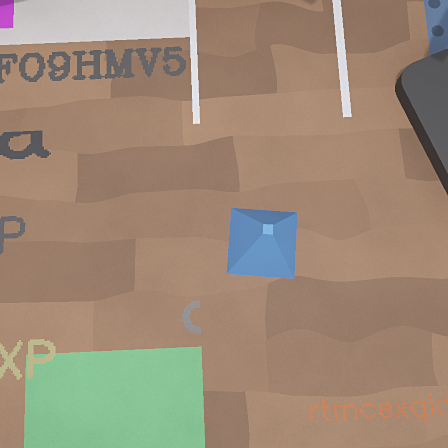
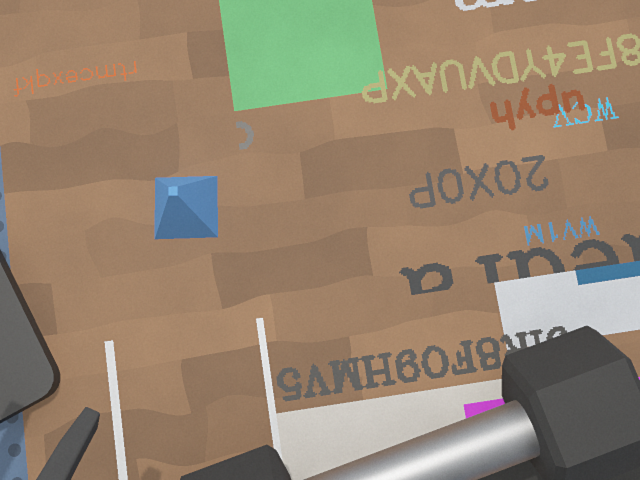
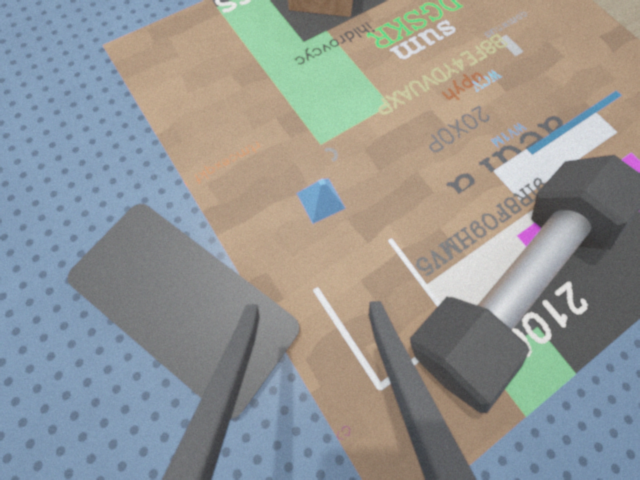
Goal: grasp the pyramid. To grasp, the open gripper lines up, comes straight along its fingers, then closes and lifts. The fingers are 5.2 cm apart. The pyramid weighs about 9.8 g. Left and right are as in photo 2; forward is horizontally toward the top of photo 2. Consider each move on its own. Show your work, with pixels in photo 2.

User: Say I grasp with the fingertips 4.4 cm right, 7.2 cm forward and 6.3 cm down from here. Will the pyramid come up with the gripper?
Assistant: Open fingertips: (129, 194) and (235, 240)
Their height above the table: 1.8 cm
Way in: clear.
The fingers overlap it by 0.4 cm from their tips.
They meet a corner or a slope.
That's too steep for friction to hold.
Answer: No.

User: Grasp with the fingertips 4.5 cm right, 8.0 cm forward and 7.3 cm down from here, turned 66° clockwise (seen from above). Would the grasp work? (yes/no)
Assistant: Open fingertips: (188, 151) and (187, 261)
Their height above the table: 0.7 cm
Way in: clear.
The fingers overlap it by 1.6 cm from their tips.
Width at the pads: 2.4 cm
Once gripped, the pads press on it about 20° from head-on.
Weight: about 9.8 g
Center of mass: (182, 202)
The pads can hold that.
Answer: yes
